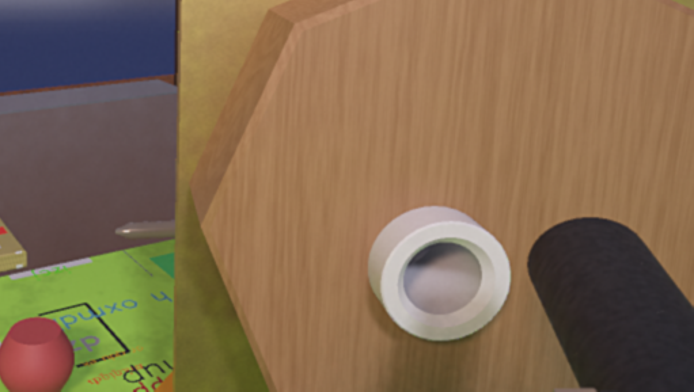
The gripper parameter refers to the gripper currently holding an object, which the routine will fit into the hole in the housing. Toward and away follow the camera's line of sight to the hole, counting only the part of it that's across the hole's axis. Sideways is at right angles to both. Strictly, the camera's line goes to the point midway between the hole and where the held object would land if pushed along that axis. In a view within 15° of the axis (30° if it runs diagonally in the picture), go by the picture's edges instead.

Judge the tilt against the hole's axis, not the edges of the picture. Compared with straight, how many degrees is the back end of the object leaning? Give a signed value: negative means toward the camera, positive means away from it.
-5°
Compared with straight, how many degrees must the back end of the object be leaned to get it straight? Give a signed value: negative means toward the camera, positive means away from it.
+5°
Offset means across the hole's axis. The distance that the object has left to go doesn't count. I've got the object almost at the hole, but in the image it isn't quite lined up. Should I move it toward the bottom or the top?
bottom
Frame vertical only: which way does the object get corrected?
Toward the bottom
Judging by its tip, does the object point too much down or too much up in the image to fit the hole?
up
